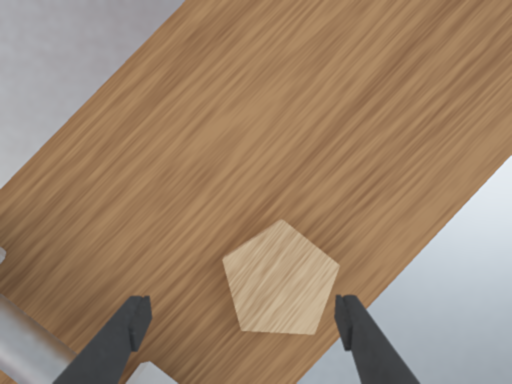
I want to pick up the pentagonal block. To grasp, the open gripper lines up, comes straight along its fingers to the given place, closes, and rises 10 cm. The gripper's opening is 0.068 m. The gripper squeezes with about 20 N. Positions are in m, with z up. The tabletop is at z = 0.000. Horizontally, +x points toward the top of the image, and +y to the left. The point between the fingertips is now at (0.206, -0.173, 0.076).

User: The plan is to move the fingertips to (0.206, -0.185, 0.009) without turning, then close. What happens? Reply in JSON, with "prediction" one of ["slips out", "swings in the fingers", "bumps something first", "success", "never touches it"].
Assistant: {"prediction": "bumps something first"}

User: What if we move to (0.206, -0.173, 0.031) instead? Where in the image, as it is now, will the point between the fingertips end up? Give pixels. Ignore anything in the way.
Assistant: (247, 280)

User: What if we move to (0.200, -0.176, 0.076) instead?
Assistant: (249, 321)

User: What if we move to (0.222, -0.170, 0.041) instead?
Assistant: (239, 251)

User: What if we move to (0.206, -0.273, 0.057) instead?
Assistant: (482, 294)
